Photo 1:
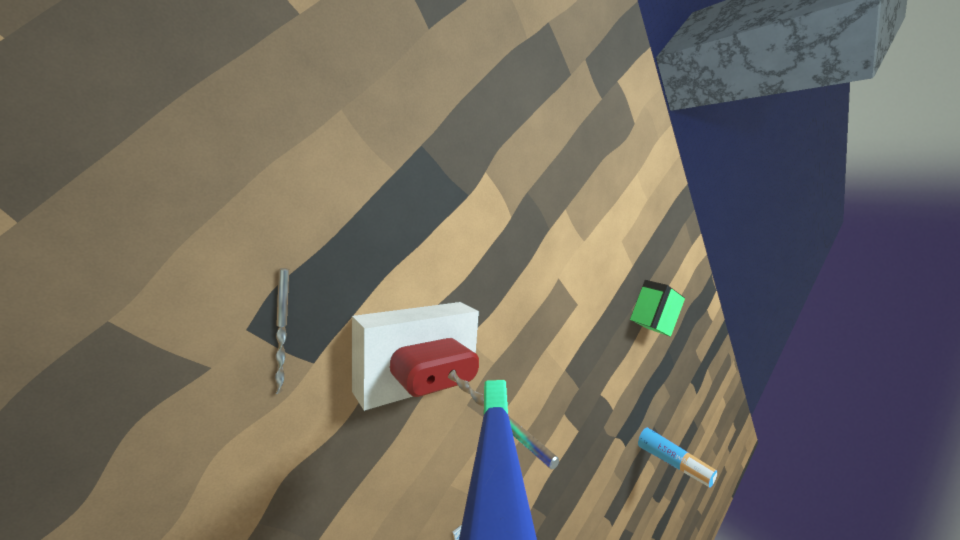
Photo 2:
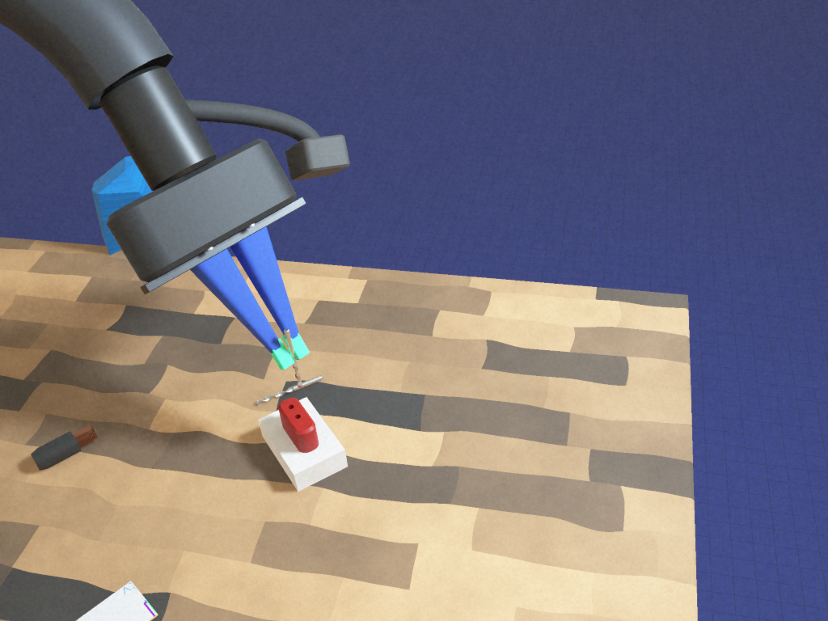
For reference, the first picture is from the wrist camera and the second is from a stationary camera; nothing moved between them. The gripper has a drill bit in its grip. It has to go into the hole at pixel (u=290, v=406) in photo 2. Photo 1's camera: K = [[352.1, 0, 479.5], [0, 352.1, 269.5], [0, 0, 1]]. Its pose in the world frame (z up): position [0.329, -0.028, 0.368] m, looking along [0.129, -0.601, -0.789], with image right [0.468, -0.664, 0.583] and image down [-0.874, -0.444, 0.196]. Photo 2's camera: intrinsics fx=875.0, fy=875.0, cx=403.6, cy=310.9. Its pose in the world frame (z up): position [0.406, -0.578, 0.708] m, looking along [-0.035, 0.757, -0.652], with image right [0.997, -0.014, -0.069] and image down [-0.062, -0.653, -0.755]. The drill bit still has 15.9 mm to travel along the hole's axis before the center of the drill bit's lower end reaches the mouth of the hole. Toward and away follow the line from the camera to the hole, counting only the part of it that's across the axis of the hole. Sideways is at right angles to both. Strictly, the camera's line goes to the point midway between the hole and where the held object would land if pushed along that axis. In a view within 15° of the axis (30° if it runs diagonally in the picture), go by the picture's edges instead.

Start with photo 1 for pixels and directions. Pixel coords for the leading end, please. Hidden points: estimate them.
(451, 374)
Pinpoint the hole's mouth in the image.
(430, 379)
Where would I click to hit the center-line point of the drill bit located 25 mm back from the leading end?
(487, 405)
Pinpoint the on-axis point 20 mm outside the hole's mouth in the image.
(453, 401)
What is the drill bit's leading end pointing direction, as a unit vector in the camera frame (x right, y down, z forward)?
[-0.59, -0.22, 0.78]
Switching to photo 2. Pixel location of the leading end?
(300, 386)
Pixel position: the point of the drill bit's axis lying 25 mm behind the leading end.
(294, 362)
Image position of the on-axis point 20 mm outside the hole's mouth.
(286, 388)
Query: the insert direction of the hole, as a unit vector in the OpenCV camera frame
[0.07, 0.75, 0.65]
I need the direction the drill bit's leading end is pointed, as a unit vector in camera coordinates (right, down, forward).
[0.09, 0.74, 0.67]
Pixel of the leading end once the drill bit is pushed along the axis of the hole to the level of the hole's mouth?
(303, 401)
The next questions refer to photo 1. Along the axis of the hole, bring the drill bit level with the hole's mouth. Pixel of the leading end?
(433, 359)
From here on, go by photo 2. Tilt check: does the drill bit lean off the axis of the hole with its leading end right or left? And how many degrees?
right, 1 degree
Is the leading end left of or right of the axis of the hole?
right
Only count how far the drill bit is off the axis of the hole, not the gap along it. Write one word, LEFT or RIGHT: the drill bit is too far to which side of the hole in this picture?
RIGHT
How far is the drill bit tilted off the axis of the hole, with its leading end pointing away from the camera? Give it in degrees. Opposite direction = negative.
1
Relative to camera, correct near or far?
Near
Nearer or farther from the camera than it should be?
farther
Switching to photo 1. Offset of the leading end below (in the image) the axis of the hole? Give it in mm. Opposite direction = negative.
-7.4
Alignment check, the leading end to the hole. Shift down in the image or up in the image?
down
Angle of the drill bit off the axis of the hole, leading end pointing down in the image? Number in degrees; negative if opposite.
-1
